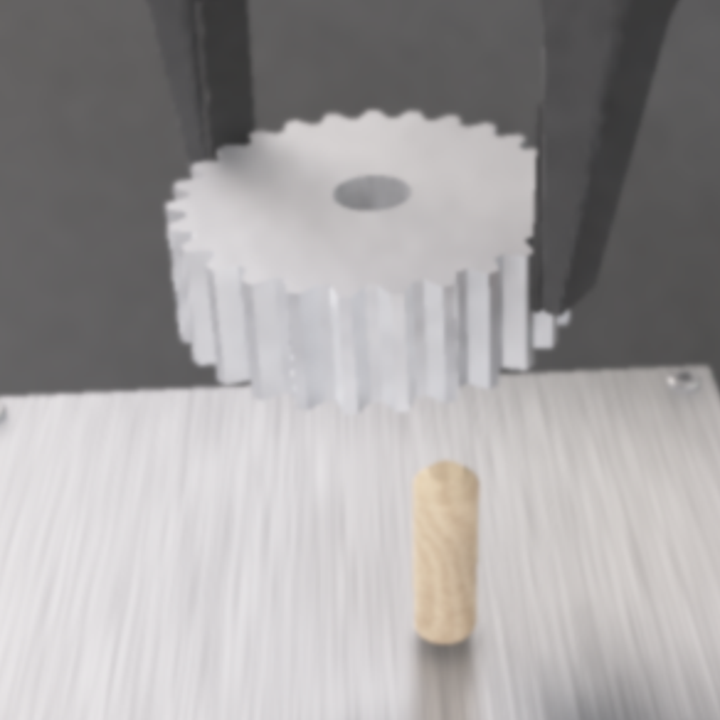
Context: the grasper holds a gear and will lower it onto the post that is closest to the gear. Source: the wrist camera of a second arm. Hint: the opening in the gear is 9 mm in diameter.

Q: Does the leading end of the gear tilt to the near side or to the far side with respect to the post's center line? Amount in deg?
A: 1.3° to the near side
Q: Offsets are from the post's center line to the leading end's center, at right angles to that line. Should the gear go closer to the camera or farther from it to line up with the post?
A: Closer
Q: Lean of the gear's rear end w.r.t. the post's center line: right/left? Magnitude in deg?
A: 1.6° left
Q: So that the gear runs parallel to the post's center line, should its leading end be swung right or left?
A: left
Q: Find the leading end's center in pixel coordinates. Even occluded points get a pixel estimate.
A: (377, 299)
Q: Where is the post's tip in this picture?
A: (446, 471)
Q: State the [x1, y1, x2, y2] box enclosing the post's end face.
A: [428, 460, 463, 482]
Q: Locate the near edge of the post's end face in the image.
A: (446, 482)
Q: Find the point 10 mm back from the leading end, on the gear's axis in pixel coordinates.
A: (373, 225)
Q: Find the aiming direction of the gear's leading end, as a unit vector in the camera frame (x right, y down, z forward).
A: [-0.01, 0.90, 0.43]
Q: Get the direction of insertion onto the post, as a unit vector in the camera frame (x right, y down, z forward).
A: [-0.03, 0.89, 0.45]
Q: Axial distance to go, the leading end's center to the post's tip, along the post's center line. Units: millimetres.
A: 21.4 mm
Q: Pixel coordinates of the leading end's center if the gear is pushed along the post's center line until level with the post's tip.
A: (380, 445)
